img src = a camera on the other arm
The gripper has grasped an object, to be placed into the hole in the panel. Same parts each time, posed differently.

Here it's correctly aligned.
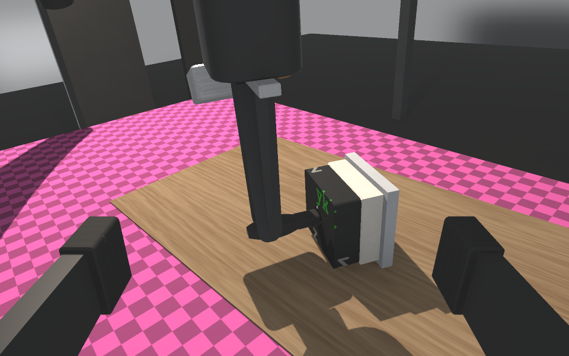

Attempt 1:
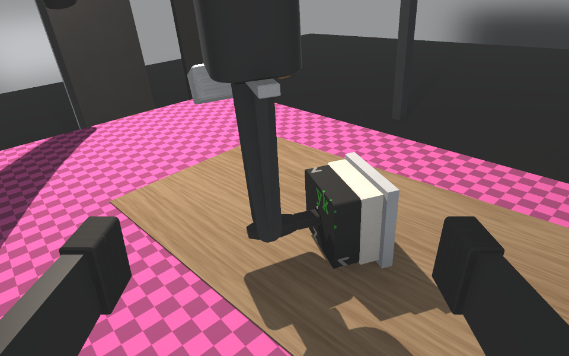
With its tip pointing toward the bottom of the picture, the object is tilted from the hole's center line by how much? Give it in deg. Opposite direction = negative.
0
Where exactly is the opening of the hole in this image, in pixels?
(317, 216)
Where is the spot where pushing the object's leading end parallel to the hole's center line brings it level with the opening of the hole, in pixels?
(317, 216)
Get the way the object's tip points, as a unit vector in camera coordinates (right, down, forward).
[0.96, -0.19, 0.21]

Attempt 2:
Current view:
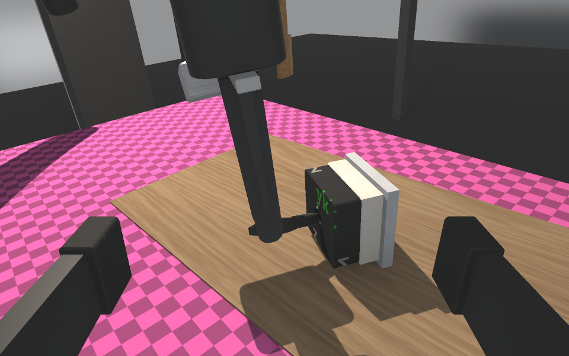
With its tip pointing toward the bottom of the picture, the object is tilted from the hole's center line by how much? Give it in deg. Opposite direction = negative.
1
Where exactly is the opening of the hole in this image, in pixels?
(317, 216)
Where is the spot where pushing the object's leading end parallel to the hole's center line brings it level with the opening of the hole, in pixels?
(316, 217)
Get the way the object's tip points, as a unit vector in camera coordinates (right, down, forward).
[0.84, -0.10, 0.54]

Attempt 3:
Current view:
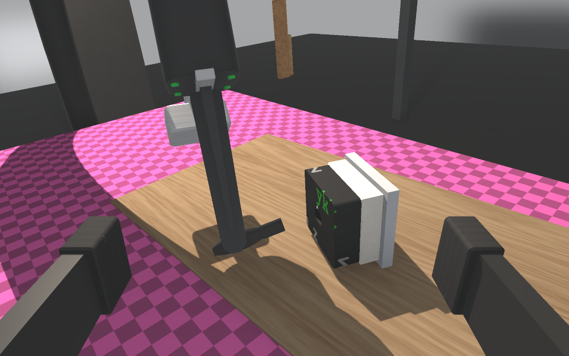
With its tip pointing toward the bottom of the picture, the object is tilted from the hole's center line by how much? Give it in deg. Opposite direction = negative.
-8
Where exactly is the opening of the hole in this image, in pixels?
(317, 216)
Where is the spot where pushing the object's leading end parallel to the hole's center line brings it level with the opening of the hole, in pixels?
(317, 216)
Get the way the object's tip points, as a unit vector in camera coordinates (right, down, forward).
[0.93, -0.36, 0.05]
